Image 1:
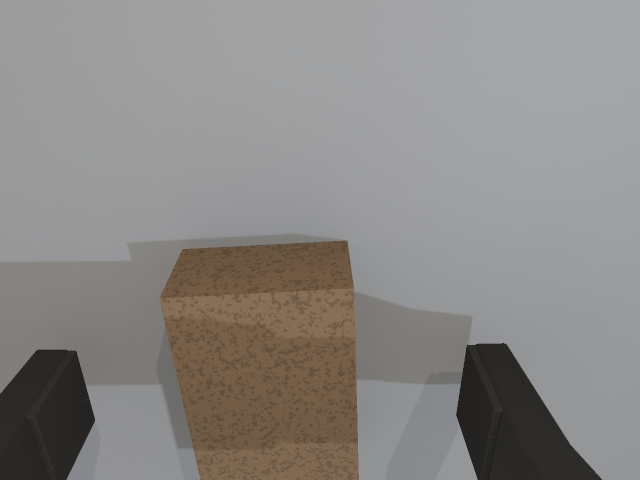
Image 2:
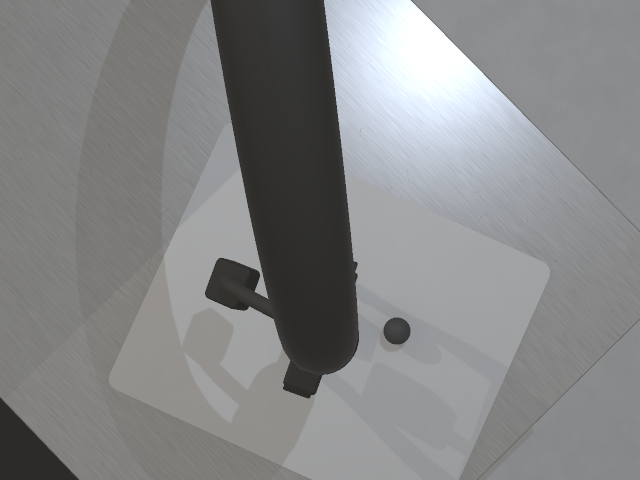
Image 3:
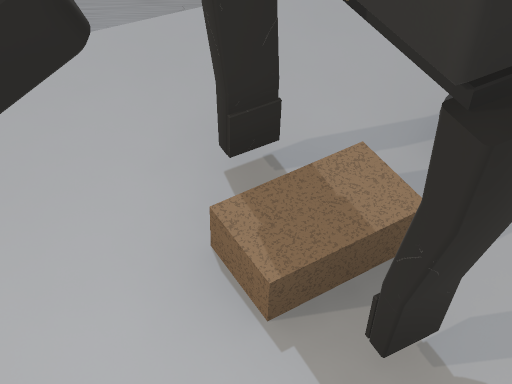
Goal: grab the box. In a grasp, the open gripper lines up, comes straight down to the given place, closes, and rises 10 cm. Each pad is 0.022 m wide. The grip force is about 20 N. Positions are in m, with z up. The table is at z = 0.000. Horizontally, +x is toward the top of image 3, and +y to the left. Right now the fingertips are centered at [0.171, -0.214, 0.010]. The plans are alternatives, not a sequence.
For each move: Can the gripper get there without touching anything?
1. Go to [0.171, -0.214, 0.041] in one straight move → Yes.
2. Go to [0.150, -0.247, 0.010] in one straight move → No.
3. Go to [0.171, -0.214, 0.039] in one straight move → Yes.
